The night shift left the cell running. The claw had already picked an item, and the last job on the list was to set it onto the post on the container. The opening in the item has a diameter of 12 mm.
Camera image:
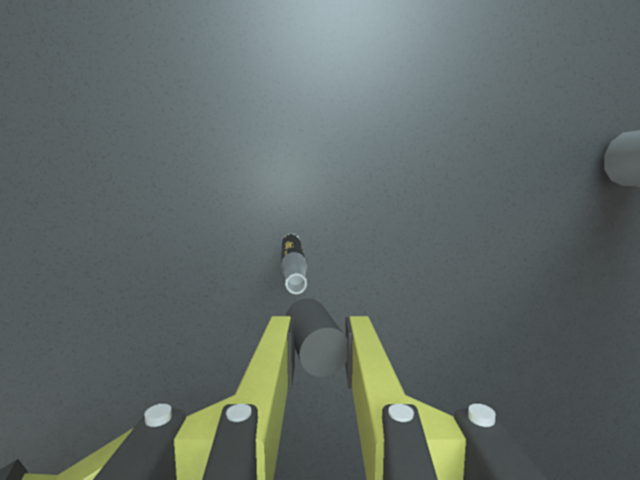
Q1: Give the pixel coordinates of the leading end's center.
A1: [305, 318]
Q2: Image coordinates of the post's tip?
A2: [296, 284]
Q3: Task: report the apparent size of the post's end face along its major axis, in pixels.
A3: 21 px
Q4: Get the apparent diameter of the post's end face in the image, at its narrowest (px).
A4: 20 px
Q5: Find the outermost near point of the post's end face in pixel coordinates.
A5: [294, 273]
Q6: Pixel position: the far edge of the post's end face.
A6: [297, 294]
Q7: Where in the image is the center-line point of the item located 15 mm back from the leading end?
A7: [314, 333]
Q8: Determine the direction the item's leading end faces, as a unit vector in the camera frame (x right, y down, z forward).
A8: [-0.25, -0.17, 0.95]
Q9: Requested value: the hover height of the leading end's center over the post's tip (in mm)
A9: 34.2 mm
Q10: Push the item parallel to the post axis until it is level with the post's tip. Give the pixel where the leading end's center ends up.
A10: [301, 292]
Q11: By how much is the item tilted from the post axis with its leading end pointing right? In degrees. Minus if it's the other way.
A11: -8.4
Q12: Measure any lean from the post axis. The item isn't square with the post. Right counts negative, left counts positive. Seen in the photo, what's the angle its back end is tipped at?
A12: -8.4°
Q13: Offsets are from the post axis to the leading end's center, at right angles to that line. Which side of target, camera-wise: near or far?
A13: Far.
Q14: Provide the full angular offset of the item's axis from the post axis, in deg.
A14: 8.6°
